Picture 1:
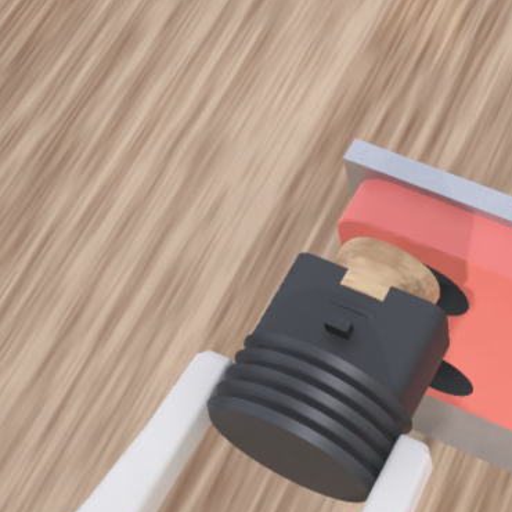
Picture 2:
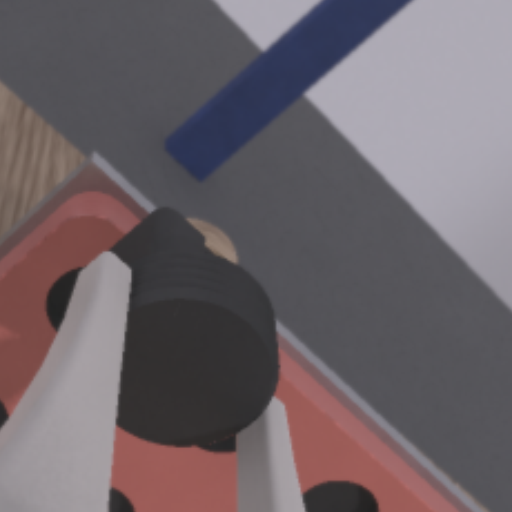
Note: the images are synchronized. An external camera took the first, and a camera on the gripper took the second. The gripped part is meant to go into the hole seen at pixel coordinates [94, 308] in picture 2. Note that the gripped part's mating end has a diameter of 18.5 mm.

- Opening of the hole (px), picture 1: [422, 286]
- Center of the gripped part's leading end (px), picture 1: [392, 268]
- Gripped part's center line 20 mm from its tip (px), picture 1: [337, 368]
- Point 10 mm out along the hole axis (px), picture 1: [399, 329]
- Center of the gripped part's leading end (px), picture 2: [186, 261]
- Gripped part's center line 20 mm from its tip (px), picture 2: [184, 319]
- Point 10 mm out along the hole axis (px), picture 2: [90, 336]
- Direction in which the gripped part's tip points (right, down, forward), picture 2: [-0.02, -0.52, 0.85]
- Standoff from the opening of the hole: 10 mm
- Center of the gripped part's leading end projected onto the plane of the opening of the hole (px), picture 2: [187, 234]
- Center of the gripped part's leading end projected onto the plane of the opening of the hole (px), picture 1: [418, 221]
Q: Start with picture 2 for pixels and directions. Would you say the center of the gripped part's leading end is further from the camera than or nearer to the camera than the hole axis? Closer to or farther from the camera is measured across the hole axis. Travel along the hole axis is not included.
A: Nearer
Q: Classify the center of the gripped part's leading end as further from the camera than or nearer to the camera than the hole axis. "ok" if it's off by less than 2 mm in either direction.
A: Nearer
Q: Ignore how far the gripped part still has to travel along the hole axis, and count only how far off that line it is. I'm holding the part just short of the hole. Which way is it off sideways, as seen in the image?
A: Right.
